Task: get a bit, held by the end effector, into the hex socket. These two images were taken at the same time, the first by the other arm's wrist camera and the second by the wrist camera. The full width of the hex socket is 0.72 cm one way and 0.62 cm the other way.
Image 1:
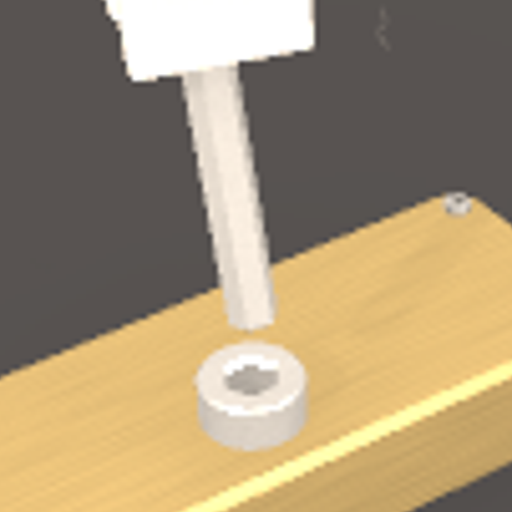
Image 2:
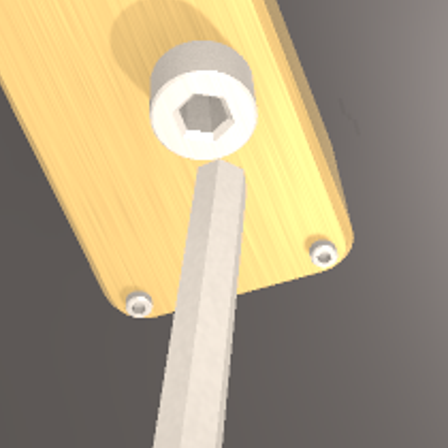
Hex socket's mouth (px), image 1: (250, 375)
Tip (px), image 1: (253, 320)
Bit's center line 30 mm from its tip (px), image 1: (215, 104)
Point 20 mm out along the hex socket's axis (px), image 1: (244, 255)
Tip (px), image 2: (222, 175)
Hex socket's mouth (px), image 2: (203, 118)
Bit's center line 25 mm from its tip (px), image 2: (196, 378)
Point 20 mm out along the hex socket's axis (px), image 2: (211, 239)
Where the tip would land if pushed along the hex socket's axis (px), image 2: (217, 115)
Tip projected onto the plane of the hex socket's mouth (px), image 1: (257, 383)
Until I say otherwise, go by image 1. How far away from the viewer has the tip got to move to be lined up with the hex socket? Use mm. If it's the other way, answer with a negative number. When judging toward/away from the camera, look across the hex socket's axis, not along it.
1.9
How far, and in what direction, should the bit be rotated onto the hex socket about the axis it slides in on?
13 degrees counterclockwise
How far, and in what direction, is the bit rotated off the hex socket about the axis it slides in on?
13 degrees clockwise
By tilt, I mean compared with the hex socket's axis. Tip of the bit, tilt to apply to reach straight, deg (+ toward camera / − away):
-9°
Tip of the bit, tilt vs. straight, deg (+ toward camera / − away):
9°
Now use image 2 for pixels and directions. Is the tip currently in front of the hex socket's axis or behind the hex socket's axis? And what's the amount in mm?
In front, 0.3 mm
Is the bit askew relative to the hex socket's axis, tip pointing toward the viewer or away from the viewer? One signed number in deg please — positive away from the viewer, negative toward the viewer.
-4
